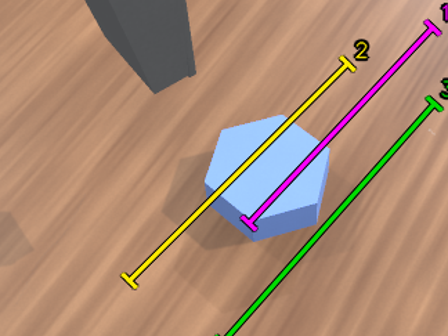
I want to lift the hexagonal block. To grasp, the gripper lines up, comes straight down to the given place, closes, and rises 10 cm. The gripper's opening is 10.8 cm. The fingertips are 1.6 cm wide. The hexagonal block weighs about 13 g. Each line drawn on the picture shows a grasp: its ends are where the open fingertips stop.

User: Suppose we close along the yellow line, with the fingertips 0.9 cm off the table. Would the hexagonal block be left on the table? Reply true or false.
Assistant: false
